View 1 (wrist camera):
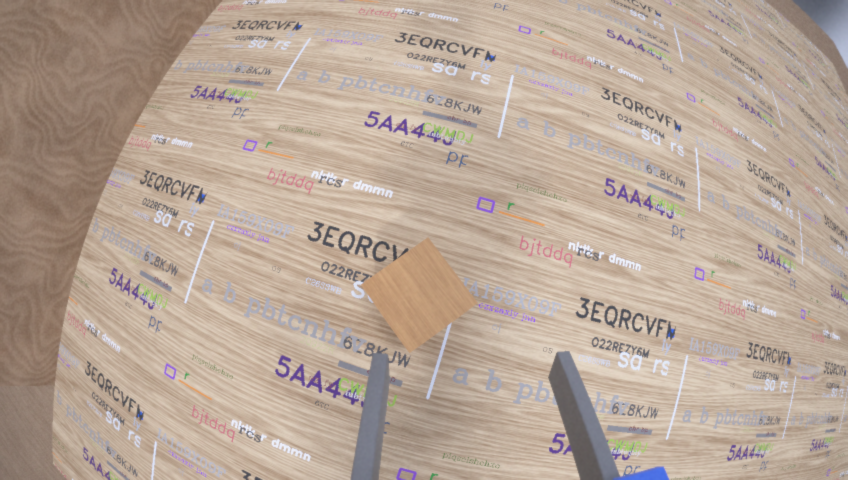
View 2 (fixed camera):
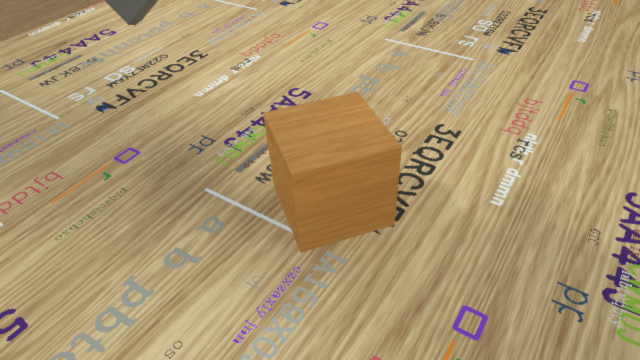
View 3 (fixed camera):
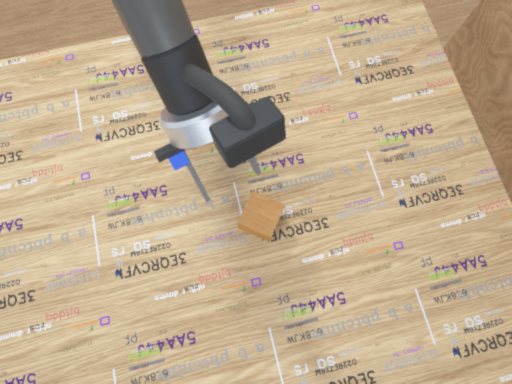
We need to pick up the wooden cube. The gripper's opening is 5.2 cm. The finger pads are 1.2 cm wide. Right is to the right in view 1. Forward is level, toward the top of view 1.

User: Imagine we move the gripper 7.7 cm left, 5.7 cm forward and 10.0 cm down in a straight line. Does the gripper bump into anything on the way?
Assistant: Yes
